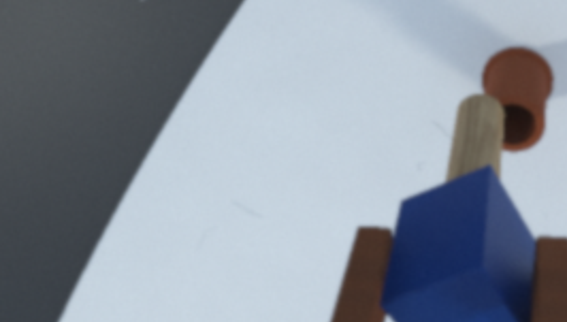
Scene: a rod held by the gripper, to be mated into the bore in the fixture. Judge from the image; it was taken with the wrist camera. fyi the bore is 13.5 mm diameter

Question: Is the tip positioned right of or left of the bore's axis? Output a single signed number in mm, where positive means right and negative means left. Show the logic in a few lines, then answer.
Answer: Tip at x=479, y=114, bore at x=512, y=124
Gap along the axis ≈ 3.8 mm
Pushed straight in, it lands at x=481, y=107
Its miss has a component of 33.5 px left
Scale that way ≈ 3.6 px/mm
Offset = 33.5 / 3.6 = 9.3 mm
So: -9.3
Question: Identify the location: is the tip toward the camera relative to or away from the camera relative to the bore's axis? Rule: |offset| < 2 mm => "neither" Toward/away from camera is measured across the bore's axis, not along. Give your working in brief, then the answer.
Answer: Tip at x=479, y=114, bore at x=512, y=124
Gap along the axis ≈ 3.8 mm
Pushed straight in, it lands at x=481, y=107
Its miss has a component of 12.2 px toward the camera
Scale that way ≈ 3.08 px/mm
Offset = 12.2 / 3.08 = 4.0 mm
So: Toward
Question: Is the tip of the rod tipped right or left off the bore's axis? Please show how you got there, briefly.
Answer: Tip at x=479, y=114
50 mm back along its center line: x=467, y=228
If it were straight, that would be at x=457, y=232
The difference has a component of 9.5 px right
At about 4.65 px/mm, that's 9.5 / 4.65 = 2.0 mm
Its rear end leans asin(2.0 / 50) = 2° that way, so its tip points left
So: Left
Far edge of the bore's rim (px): x=509, y=144
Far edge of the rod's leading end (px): x=477, y=134
